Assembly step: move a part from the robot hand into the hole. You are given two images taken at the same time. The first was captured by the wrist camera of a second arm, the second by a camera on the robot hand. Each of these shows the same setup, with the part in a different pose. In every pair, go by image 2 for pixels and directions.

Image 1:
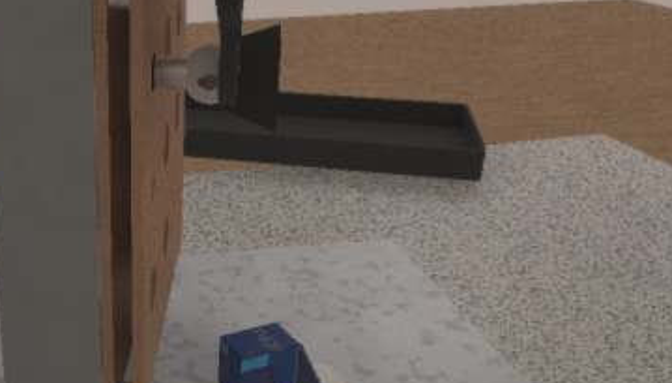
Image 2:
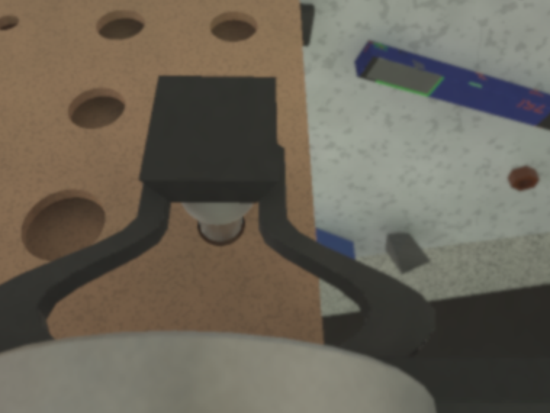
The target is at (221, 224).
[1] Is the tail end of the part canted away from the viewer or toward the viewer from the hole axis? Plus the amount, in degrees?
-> 0°

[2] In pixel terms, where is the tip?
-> (221, 223)

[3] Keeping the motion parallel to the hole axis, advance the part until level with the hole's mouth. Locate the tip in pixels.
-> (221, 224)

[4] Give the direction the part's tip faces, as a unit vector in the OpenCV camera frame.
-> [-0.02, 0.68, 0.74]

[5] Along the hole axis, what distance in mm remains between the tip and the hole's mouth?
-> 0.6 mm

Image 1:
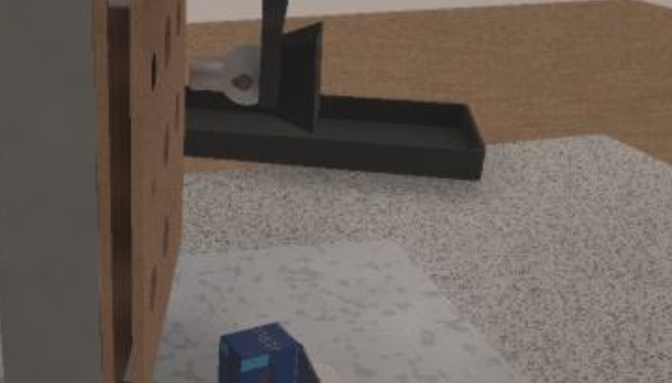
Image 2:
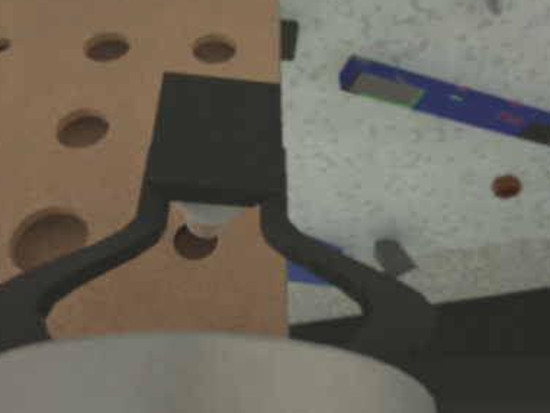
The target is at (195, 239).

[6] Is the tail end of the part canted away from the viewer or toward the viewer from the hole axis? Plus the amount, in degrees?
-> Toward, 4°

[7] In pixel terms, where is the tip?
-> (206, 219)

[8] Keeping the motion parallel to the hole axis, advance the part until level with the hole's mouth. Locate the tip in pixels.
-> (209, 244)

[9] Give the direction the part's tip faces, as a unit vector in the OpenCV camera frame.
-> [-0.15, 0.64, 0.75]

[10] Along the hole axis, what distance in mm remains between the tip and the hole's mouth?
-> 11.3 mm

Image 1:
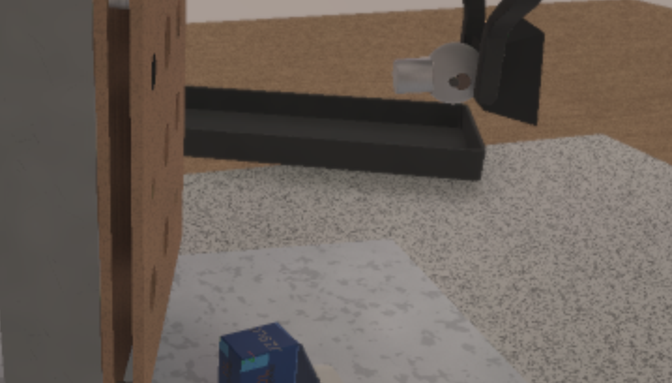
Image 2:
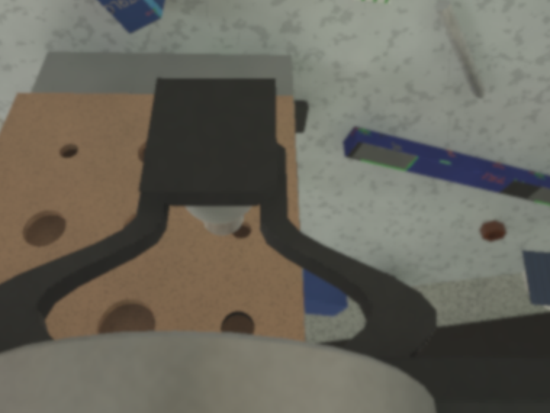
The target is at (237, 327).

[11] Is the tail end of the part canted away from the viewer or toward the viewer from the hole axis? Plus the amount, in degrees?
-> Toward, 5°

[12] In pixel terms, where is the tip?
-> (223, 217)

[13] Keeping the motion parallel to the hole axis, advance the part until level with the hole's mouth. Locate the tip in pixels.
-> (231, 329)

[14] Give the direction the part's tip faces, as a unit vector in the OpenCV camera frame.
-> [-0.01, 0.61, 0.79]

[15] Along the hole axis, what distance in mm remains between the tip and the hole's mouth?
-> 67.3 mm

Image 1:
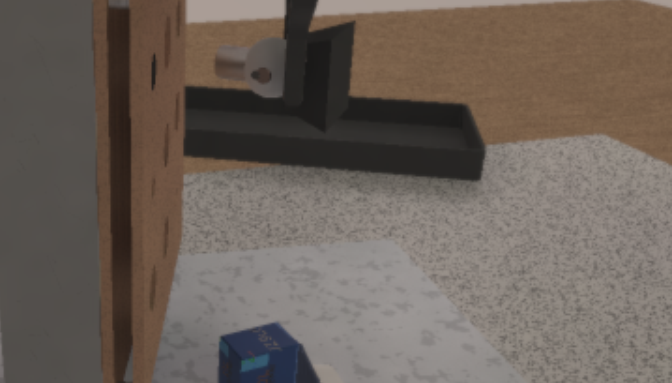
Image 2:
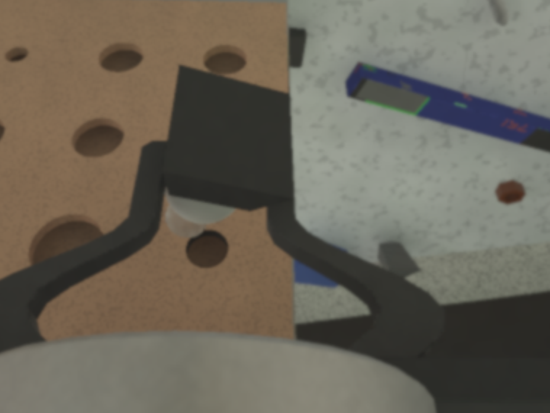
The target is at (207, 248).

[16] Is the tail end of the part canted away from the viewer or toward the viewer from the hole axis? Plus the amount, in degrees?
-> Toward, 5°

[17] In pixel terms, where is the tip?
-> (185, 219)

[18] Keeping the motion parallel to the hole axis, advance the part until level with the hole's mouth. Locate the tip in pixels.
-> (192, 258)

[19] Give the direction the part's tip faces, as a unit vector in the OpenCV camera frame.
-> [-0.36, 0.62, 0.70]

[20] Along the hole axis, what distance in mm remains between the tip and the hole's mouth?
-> 18.8 mm

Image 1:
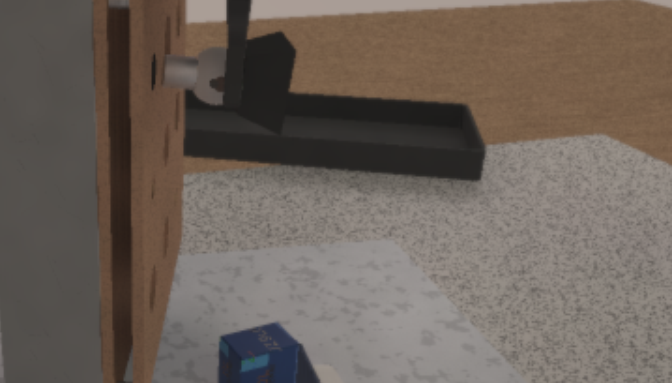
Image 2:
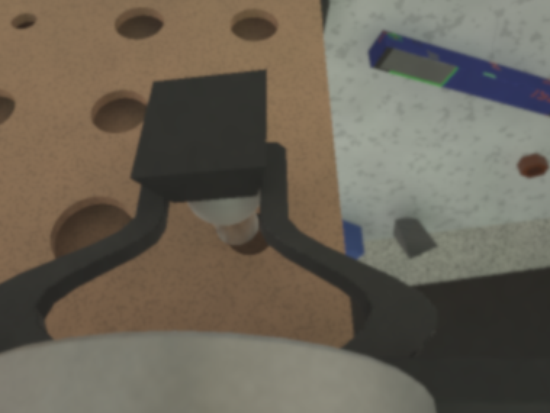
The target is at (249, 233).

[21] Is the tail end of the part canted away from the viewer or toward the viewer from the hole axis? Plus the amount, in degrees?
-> Away, 7°

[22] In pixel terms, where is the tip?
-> (238, 227)

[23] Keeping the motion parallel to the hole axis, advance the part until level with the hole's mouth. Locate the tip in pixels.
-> (238, 232)

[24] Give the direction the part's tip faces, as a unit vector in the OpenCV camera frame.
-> [0.14, 0.72, 0.68]

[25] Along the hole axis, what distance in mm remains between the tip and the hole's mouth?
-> 2.5 mm

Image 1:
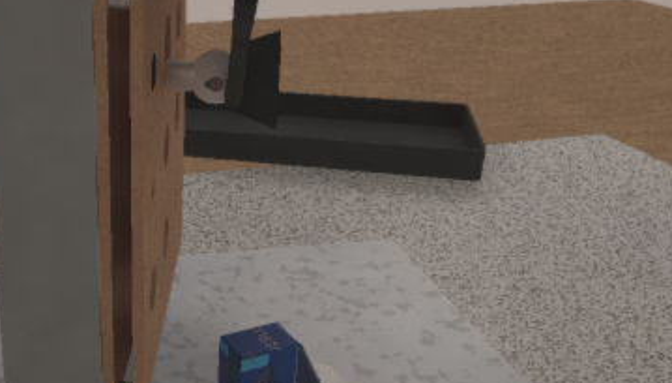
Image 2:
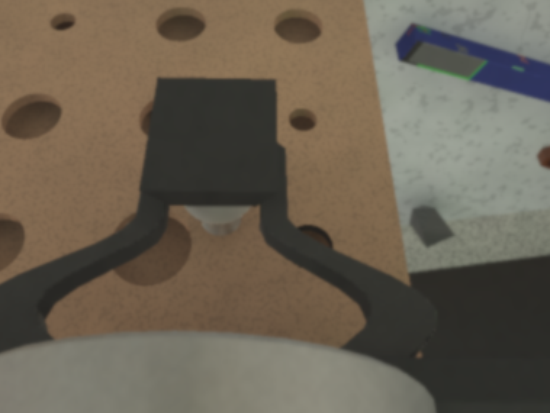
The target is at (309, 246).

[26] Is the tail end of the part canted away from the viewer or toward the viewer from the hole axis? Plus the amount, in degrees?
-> 0°

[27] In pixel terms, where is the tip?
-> (221, 217)

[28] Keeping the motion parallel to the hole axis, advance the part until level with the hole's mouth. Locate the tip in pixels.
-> (221, 219)

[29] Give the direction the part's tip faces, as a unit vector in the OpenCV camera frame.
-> [-0.03, 0.61, 0.79]

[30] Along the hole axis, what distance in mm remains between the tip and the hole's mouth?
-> 1.2 mm
